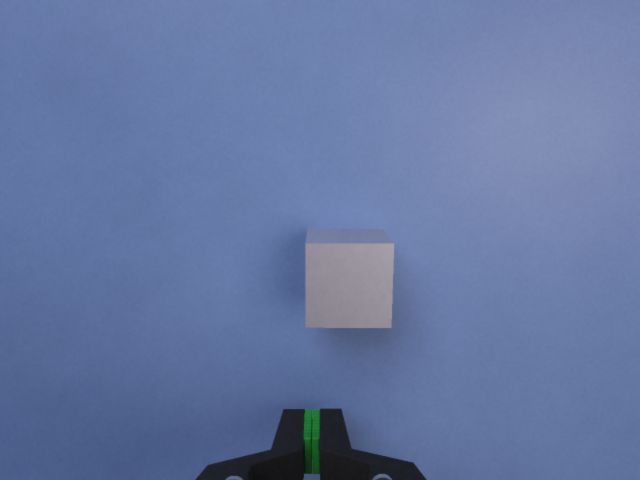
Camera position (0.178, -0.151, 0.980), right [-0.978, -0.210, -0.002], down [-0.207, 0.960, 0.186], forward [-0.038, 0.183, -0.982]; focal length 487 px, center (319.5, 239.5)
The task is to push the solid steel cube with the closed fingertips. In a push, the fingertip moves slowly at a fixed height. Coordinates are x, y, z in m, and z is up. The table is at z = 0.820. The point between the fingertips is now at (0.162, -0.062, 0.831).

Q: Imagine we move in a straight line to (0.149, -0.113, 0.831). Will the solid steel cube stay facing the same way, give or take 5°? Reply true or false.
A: false

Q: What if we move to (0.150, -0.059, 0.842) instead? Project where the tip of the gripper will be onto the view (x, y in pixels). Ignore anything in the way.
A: (347, 457)
